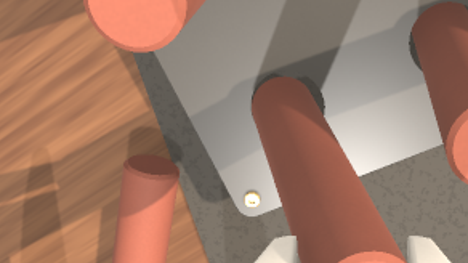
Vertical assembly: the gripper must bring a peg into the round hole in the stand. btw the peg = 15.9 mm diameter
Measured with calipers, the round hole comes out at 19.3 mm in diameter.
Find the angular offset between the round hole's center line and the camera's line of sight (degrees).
18
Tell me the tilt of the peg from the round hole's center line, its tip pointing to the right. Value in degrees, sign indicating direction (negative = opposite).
-12
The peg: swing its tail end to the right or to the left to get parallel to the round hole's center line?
left
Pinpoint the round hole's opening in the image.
(287,107)
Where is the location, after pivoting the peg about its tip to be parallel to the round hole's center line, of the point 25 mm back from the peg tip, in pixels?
(273,139)
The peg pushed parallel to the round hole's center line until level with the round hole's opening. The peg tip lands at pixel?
(283,103)
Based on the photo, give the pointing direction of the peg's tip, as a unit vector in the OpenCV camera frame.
[-0.21, -0.47, 0.86]
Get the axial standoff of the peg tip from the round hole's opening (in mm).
2
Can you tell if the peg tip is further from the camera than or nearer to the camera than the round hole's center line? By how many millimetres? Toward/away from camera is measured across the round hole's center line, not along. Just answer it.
1 mm nearer
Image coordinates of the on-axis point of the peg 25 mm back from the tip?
(297,139)
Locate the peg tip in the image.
(282,106)
